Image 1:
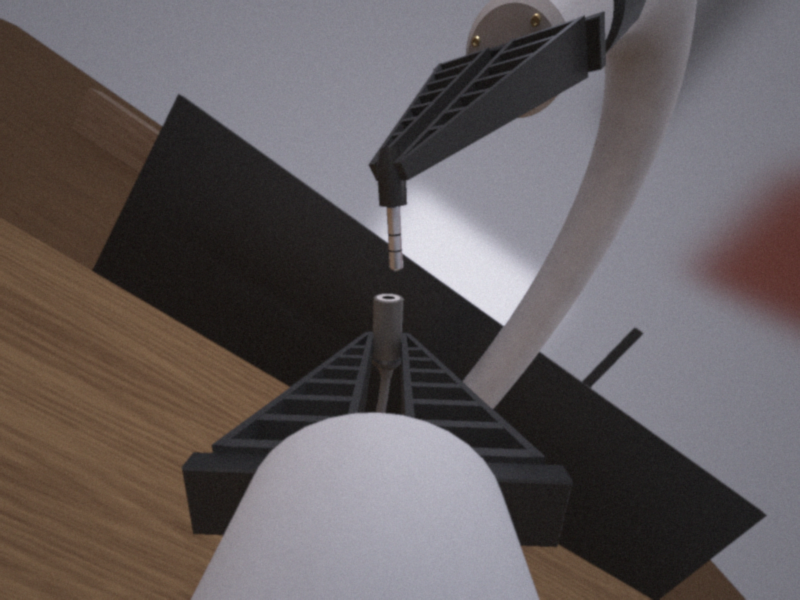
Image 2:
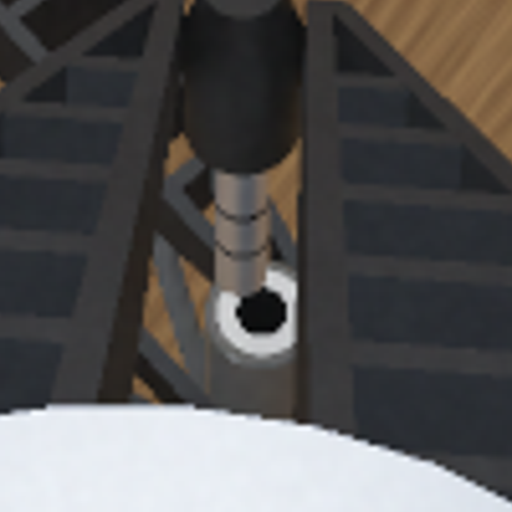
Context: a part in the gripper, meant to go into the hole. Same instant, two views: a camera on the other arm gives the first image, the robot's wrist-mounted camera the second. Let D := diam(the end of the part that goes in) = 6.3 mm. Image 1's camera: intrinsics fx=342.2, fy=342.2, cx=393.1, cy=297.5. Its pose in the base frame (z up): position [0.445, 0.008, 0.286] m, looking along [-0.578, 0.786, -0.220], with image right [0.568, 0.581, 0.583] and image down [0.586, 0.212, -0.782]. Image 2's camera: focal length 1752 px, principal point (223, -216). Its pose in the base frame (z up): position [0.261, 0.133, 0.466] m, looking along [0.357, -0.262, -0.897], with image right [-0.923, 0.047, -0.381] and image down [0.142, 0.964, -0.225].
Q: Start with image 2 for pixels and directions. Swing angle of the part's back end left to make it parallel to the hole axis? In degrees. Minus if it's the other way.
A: -1
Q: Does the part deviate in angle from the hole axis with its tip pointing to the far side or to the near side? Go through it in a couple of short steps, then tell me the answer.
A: If it were straight, the part would be seen about 24° from end-on
It's seen about 32° from end-on
Its back end leans 32 - 24 = 8° to the far side, so its tip points to the near side
Answer: near side
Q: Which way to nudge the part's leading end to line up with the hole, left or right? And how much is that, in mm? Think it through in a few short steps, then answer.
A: Tip at (241, 277), hole at (261, 311)
Gap along the axis ≈ 14.7 mm
Pushed straight in, it lands at (239, 325)
Its miss has a component of 21.8 px left
Scale that way ≈ 7.84 px/mm
Offset = 21.8 / 7.84 = 2.8 mm
Answer: 2.8 mm right
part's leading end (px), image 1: (396, 269)
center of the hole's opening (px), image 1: (388, 297)
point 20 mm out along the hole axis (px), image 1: (389, 257)
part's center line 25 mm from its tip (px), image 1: (393, 216)
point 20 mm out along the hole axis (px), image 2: (265, 243)
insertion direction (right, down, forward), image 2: [-0.01, 0.64, 0.77]
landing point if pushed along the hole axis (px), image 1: (395, 298)
